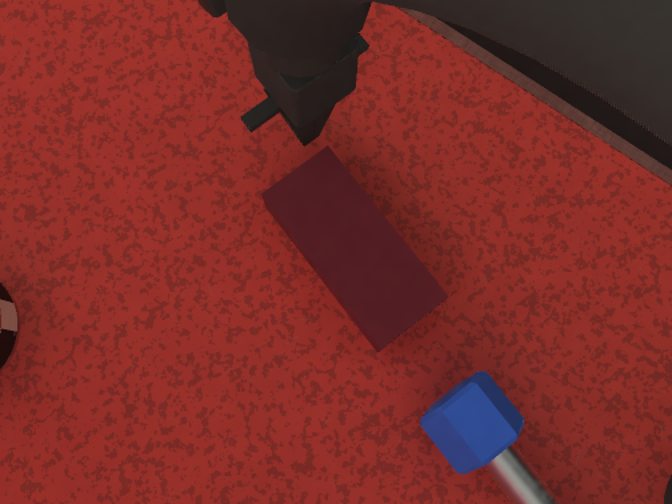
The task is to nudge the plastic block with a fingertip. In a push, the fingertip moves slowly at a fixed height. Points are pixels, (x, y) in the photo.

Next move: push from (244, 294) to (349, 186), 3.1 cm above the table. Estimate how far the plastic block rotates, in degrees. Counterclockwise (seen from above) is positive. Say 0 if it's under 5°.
-42
